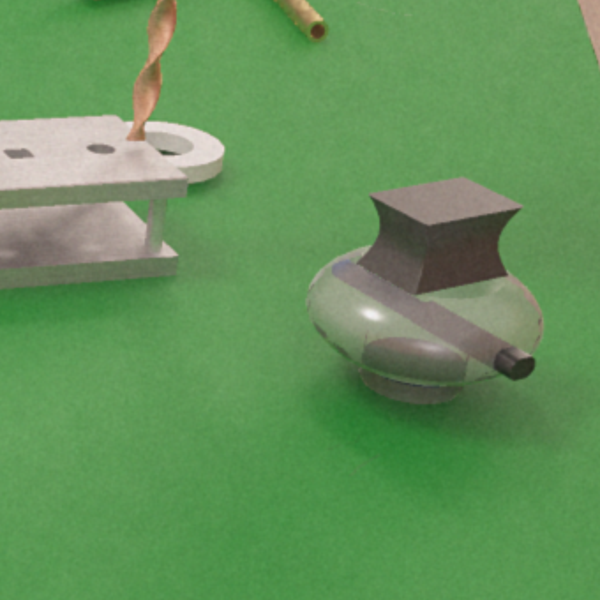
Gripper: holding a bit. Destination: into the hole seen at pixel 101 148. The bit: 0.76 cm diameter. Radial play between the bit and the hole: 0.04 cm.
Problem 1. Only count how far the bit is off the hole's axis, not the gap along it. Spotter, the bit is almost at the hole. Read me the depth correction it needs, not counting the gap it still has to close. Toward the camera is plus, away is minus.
+2.6 mm

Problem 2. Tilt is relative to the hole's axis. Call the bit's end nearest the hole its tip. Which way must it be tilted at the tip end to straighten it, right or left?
right

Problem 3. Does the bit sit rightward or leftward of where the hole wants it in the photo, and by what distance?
Rightward, 9.4 mm
